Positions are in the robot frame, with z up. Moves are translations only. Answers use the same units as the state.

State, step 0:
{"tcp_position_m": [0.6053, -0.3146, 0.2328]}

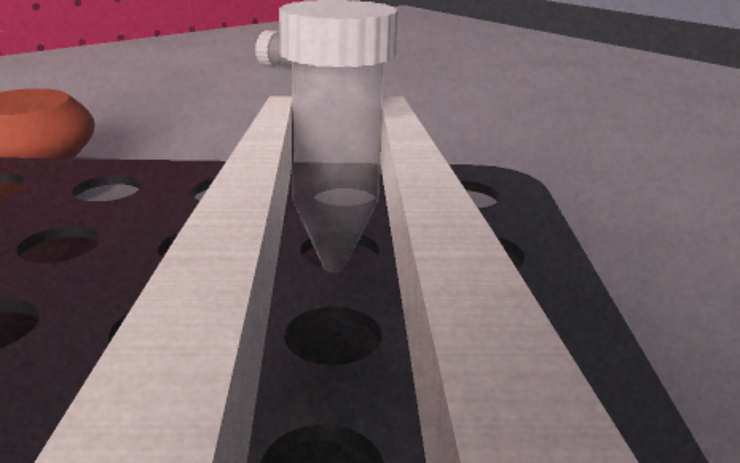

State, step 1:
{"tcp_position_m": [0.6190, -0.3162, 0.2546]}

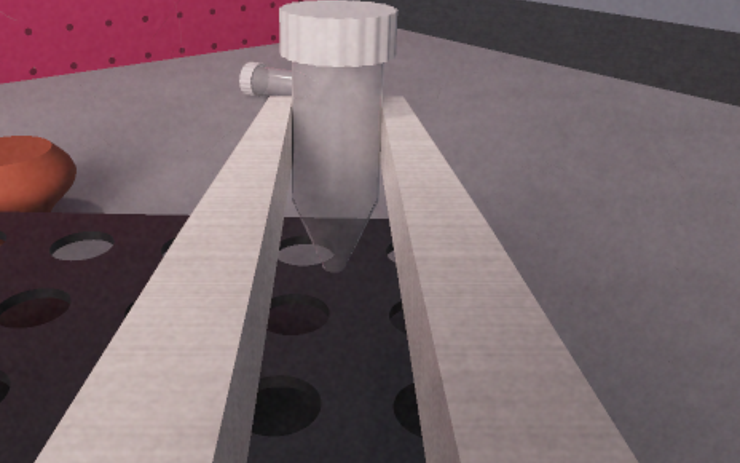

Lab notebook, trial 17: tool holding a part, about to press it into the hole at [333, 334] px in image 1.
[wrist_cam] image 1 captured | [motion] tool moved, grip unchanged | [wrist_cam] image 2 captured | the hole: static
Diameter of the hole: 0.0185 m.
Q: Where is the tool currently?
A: [0.6190, -0.3162, 0.2546]
